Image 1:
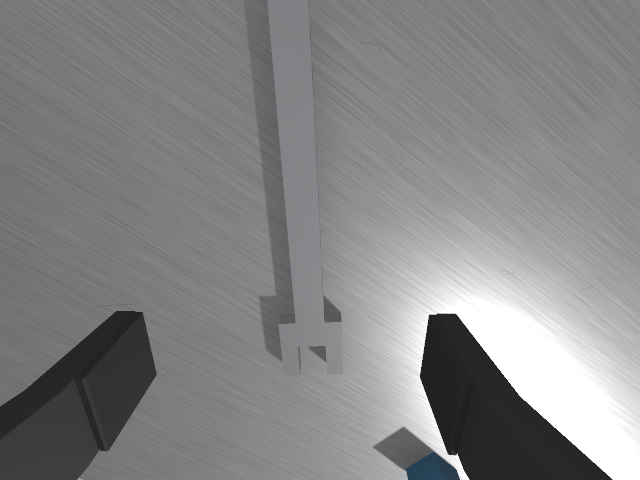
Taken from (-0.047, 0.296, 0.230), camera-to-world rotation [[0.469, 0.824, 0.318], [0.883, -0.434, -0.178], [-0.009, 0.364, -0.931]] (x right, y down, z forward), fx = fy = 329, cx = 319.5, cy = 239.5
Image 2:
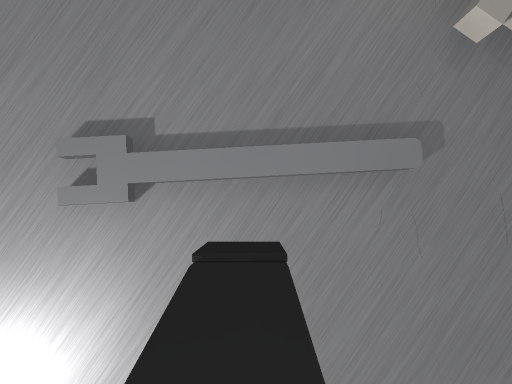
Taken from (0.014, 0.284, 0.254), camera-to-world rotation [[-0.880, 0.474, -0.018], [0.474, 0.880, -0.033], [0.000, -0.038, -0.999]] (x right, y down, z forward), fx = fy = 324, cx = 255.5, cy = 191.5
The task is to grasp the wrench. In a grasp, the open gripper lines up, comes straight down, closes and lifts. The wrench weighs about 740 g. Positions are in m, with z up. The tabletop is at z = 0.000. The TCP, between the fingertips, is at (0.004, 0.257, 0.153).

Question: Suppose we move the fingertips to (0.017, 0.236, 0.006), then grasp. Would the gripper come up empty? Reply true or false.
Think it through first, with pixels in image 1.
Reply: Open fingertips: (237, 234) and (345, 234)
Their height above the table: 0.006 m
Way in: clear.
The fingers overlap it by 0.007 m from their tips.
Width at the pads: 0.022 m
Once gripped, the pads press on it head-on.
Weight: about 740 g
Center of mass: (304, 235), 0.001 m horizontally from the middle of where it's gripped
The pads can hold that.
Answer: false

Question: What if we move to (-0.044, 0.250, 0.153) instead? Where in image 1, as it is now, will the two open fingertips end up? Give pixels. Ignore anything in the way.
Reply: (5, 213) and (325, 215)

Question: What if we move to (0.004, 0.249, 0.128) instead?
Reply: (168, 306) and (383, 308)

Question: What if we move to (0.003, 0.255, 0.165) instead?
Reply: (117, 375) and (426, 378)
